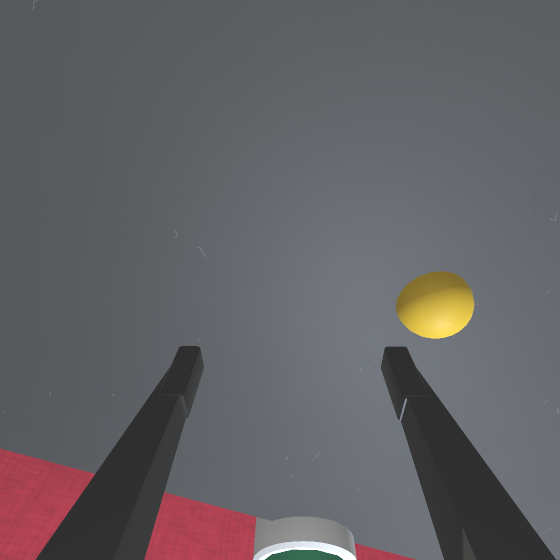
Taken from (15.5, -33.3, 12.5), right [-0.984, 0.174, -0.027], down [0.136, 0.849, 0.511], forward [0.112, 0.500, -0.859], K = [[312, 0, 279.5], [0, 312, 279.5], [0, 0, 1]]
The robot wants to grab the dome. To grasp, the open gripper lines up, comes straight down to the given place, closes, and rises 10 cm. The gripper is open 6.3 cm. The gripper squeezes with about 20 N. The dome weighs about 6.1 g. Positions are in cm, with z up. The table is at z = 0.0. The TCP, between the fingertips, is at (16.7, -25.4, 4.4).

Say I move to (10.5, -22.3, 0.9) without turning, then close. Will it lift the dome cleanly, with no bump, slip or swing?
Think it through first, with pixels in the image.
Open fingertips: (363, 337) and (498, 337)
Their height above the table: 0.9 cm
Way in: clear.
The fingers overlap it by 0.5 cm from their tips.
They meet a corner or a slope.
That's too steep for friction to hold.
Answer: No
